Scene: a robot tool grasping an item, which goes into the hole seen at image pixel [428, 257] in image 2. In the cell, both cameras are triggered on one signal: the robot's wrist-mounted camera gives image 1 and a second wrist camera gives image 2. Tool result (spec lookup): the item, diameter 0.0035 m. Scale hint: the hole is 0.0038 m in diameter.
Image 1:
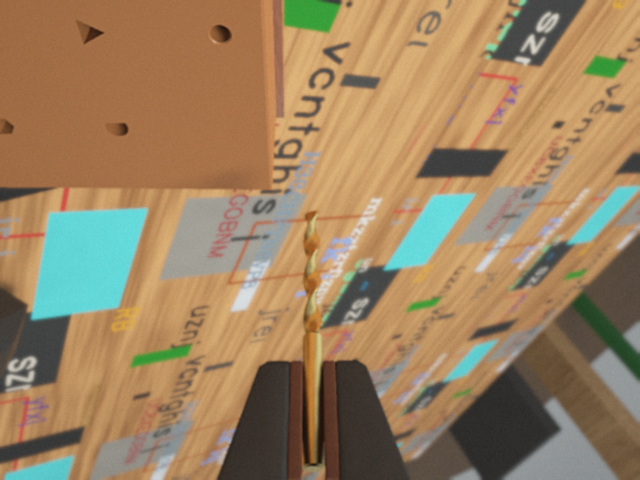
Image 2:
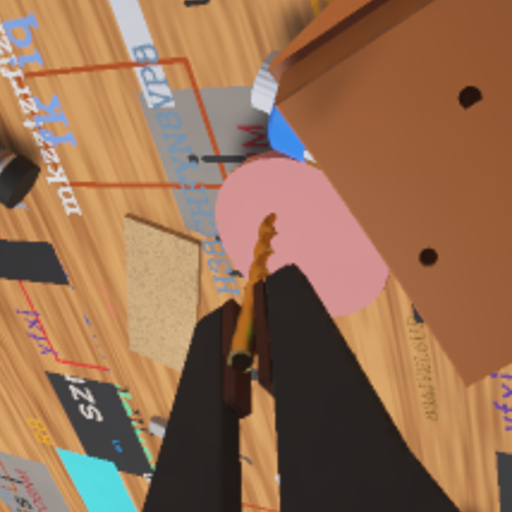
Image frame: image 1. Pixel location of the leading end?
(311, 213)
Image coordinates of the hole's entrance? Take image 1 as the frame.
(220, 34)
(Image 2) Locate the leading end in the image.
(270, 220)
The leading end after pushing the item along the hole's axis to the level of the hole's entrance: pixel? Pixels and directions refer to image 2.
(277, 187)
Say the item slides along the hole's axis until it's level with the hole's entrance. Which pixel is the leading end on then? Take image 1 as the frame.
(311, 149)
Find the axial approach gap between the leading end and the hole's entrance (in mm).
18.9
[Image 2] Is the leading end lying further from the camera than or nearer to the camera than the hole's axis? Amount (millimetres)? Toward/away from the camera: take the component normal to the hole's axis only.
15.9 mm nearer
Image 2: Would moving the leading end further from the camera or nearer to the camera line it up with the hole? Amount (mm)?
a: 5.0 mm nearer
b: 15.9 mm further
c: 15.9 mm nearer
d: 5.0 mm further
b
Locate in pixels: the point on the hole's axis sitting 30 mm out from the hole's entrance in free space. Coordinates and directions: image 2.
(441, 324)
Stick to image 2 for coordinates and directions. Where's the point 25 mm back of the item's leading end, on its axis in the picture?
(258, 277)
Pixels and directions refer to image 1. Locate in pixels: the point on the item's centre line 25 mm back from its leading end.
(312, 318)
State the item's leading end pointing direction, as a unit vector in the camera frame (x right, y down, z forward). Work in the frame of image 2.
[0.25, -0.45, 0.86]
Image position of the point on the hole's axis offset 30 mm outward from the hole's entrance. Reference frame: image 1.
(203, 146)
